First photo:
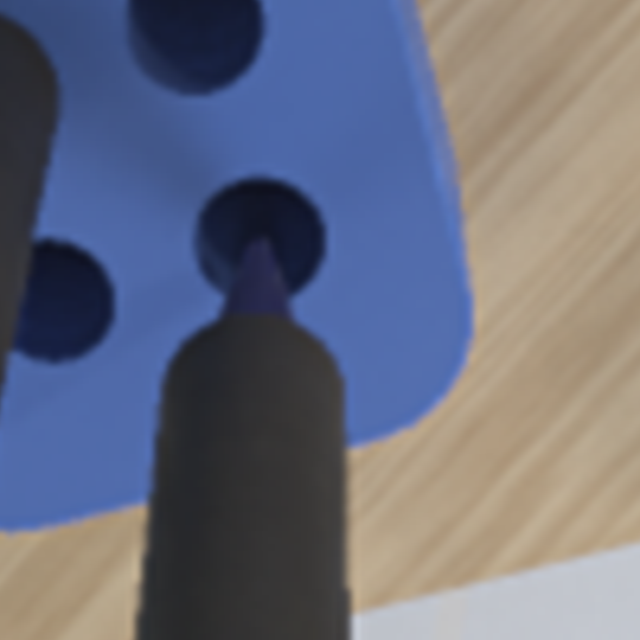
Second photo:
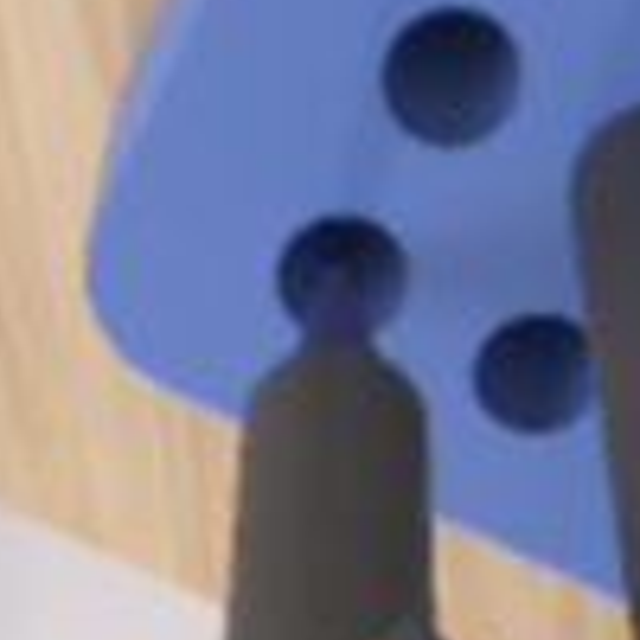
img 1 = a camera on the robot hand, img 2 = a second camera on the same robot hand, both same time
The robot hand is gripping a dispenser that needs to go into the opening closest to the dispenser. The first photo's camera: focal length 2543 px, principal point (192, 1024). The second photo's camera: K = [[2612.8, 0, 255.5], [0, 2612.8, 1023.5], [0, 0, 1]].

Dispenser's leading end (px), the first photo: (259, 250)
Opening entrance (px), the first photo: (259, 242)
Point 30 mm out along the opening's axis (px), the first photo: (254, 404)
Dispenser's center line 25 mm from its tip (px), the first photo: (253, 383)
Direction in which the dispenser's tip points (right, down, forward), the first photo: [0.04, -0.64, 0.77]
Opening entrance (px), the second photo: (342, 279)
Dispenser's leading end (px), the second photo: (337, 275)
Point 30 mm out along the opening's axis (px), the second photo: (339, 450)
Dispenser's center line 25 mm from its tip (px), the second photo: (335, 414)
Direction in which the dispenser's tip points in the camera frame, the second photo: [0.03, -0.63, 0.77]
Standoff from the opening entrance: 0.2 mm
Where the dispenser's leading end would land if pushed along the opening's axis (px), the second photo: (337, 274)
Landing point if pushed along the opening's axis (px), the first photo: (259, 249)

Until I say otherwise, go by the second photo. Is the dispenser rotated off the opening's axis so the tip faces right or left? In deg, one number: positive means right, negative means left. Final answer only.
0
